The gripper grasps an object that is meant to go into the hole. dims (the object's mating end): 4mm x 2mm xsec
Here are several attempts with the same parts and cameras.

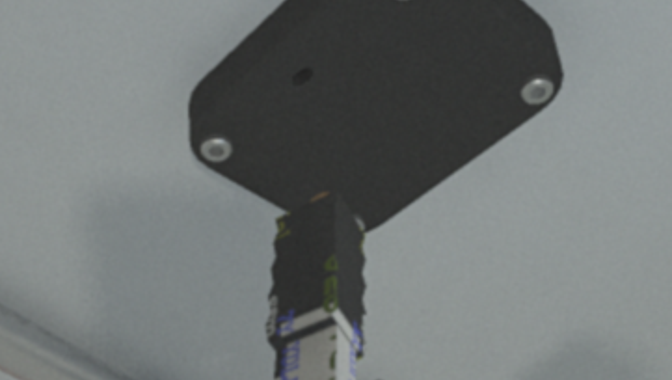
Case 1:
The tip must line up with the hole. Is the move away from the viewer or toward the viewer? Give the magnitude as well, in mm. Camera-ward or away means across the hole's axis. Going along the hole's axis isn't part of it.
2.3 mm away
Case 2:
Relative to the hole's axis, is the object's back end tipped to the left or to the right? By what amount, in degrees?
4° left
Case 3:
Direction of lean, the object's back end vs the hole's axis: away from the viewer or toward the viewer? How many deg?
15° toward
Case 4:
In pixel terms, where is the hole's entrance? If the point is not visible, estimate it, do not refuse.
(301, 78)
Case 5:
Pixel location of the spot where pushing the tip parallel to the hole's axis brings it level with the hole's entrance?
(309, 65)

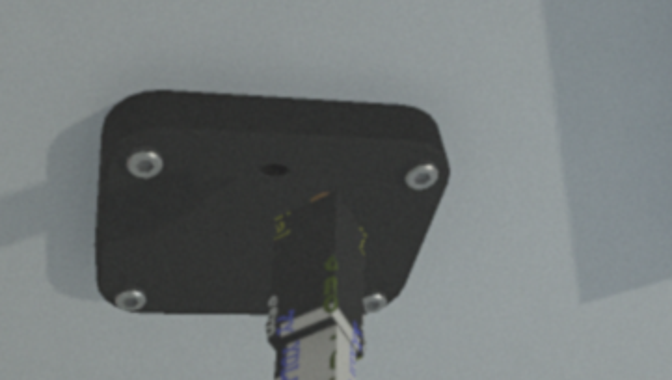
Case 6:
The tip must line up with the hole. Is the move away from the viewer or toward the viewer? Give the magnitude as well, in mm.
4.6 mm away
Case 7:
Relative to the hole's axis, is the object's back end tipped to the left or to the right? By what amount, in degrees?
8° left
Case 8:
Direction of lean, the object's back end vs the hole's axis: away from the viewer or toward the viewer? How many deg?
14° toward
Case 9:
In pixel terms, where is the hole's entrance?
(274, 171)
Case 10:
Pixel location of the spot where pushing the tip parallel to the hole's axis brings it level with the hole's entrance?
(309, 140)

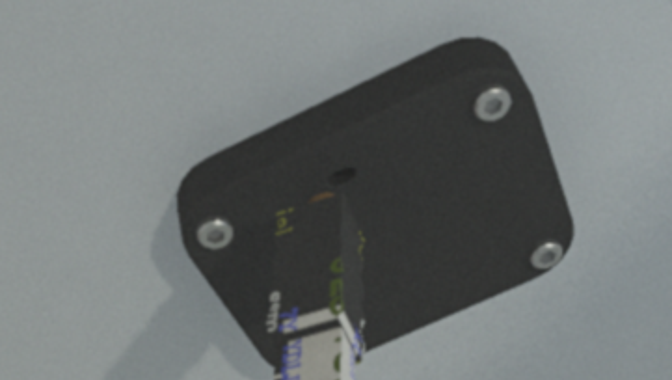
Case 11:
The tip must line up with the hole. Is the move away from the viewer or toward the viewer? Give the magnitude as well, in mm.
1.3 mm toward
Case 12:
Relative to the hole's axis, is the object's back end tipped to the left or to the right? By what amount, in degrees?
11° left
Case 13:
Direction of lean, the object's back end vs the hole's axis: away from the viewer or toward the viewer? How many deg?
7° toward
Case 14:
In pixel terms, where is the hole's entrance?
(341, 177)
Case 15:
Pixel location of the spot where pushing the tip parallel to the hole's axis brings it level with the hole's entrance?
(319, 192)

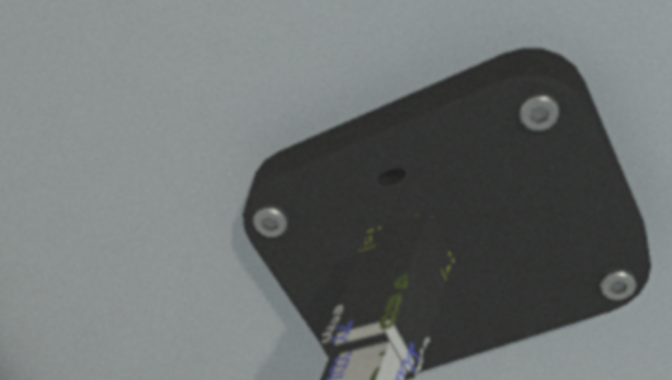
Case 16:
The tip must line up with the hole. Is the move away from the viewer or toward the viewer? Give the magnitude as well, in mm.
2.5 mm toward
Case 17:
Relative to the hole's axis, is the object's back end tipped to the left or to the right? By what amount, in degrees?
8° left
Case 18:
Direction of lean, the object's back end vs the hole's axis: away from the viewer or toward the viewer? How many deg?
0°
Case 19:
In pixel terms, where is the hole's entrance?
(391, 178)
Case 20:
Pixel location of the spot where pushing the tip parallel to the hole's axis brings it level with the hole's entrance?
(422, 197)

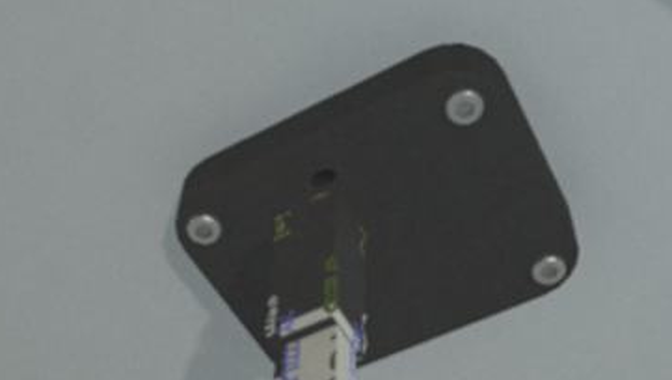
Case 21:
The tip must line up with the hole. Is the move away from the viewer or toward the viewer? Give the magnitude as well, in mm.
0.0 mm
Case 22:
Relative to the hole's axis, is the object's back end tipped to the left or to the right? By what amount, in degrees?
0°
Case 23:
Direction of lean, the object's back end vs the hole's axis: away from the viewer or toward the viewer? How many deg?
0°
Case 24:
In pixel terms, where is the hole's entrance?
(322, 178)
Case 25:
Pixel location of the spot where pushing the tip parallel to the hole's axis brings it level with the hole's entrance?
(322, 178)

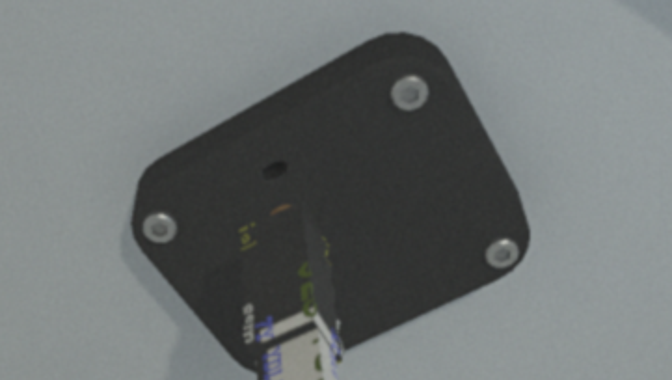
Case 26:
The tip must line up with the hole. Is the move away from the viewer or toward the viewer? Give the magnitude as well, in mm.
1.8 mm toward
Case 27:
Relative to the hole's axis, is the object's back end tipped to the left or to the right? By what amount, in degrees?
3° right
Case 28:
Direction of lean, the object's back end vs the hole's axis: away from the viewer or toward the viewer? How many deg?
0°
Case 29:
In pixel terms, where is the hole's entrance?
(274, 171)
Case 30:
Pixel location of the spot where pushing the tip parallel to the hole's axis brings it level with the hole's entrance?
(281, 182)
